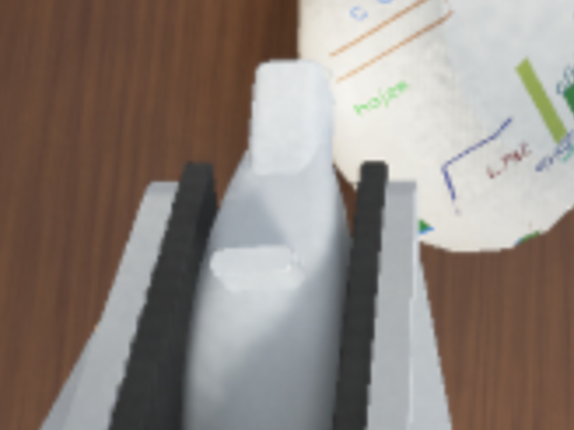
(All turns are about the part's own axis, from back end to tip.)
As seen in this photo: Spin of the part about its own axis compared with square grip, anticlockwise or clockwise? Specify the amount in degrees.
anticlockwise, 6°

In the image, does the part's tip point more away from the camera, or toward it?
away

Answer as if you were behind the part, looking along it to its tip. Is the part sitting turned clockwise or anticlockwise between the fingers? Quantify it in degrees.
anticlockwise, 6°
